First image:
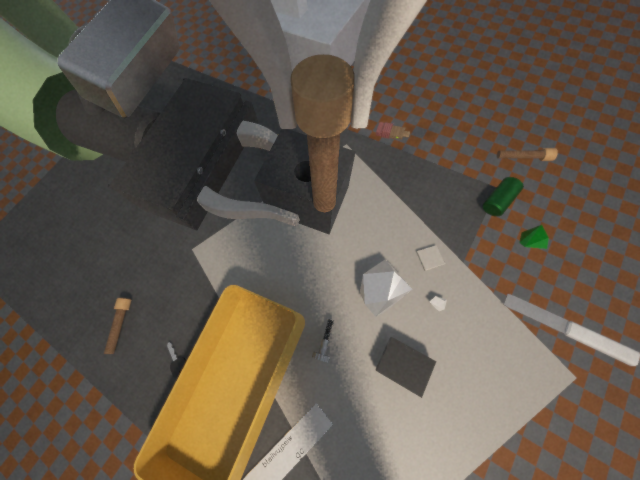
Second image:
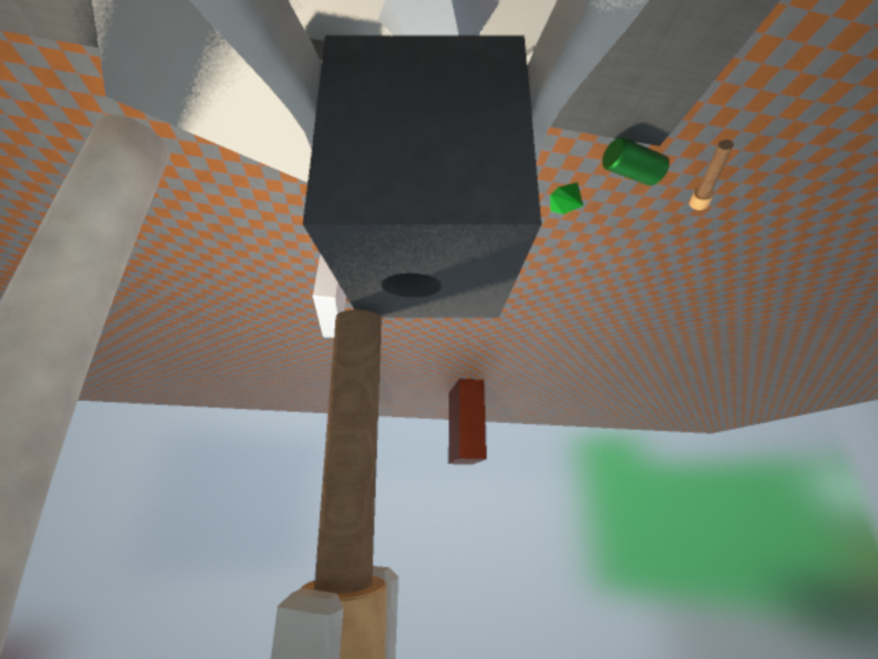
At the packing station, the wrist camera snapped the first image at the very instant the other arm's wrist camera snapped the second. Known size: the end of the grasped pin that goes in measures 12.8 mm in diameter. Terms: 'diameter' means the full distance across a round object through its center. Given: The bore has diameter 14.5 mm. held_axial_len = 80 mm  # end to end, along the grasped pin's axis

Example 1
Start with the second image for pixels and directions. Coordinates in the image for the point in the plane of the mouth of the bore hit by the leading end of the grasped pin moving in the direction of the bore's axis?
[359, 311]

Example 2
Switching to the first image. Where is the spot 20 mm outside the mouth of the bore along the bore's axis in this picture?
[304, 150]

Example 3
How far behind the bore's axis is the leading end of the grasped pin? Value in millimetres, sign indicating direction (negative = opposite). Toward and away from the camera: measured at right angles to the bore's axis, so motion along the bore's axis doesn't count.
-21.5

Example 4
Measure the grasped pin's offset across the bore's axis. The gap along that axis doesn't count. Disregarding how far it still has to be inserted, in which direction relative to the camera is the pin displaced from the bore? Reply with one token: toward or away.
toward

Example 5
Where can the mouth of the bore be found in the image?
[306, 171]

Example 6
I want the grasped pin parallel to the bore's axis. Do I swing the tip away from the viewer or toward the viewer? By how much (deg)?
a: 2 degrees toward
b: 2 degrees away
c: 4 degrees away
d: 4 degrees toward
b

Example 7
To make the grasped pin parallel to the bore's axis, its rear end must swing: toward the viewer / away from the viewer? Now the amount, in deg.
toward, 2 degrees

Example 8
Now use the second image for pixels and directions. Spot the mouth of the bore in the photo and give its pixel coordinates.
[411, 286]

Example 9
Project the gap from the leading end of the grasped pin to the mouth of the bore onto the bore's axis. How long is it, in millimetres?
2.0 mm

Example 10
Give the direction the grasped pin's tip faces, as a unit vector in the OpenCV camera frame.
[-0.02, -0.94, 0.33]

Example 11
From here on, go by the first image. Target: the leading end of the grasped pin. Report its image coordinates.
[324, 202]

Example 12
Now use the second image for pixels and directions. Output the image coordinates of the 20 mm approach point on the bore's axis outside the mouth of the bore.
[409, 369]

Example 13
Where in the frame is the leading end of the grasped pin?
[358, 318]

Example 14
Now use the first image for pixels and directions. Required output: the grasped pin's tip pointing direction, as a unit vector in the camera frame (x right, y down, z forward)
[0.02, 0.34, 0.94]

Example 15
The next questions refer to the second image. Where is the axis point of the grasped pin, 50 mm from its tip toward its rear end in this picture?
[347, 516]

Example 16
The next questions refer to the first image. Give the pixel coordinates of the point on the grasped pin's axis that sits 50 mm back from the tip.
[323, 143]

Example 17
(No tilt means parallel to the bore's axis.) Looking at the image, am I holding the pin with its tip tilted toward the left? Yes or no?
No

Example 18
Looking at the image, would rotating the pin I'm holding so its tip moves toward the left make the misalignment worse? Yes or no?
No

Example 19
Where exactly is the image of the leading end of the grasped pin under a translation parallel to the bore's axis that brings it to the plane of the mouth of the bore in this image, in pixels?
[324, 203]
